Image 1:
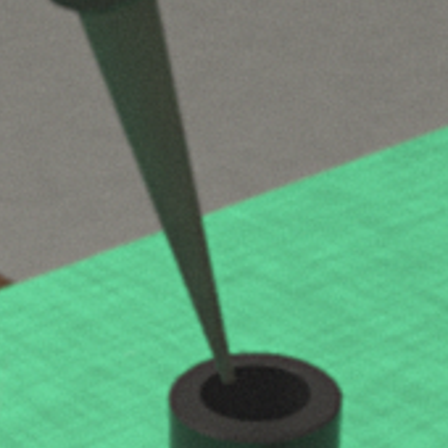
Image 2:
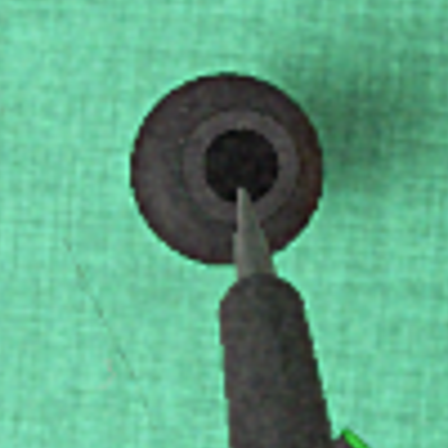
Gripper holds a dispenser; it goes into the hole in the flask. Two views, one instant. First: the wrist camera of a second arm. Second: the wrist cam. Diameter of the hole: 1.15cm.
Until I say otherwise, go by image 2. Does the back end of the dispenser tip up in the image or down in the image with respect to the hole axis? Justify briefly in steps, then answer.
Tip at [242, 192]
50 mm back along its center line: [264, 328]
If it were straight, that would be at [263, 195]
The difference has a component of 134.8 px down in the image
At about 8.67 px/mm, that's 134.8 / 8.67 = 15.5 mm
Its back end leans asin(15.5 / 50) = 18° that way, so its tip points up in the image
So: Down
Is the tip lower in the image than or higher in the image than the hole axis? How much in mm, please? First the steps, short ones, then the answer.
Tip at [242, 192], hole at [240, 166]
Gap along the axis ≈ 3.3 mm
Pushed straight in, it lands at [241, 192]
Its miss has a component of 26.4 px down in the image
Scale that way ≈ 6.62 px/mm
Offset = 26.4 / 6.62 = 4.0 mm
So: Lower, 4.0 mm
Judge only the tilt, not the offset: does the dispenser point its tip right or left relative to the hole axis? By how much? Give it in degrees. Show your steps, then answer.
Tip at [242, 192]
50 mm back along its center line: [264, 328]
If it were straight, that would be at [263, 195]
The difference has a component of 2.2 px right
At about 8.67 px/mm, that's 2.2 / 8.67 = 0.3 mm
Its back end leans asin(0.3 / 50) = 0° that way
So: 0 degrees
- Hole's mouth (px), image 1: [255, 392]
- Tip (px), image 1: [228, 379]
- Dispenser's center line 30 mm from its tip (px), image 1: [155, 133]
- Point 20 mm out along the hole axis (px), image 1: [258, 212]
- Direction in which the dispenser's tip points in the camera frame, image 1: [0.25, 0.64, 0.72]
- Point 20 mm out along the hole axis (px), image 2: [247, 164]
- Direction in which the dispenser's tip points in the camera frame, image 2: [-0.01, -0.45, 0.89]
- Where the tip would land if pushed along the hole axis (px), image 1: [228, 407]
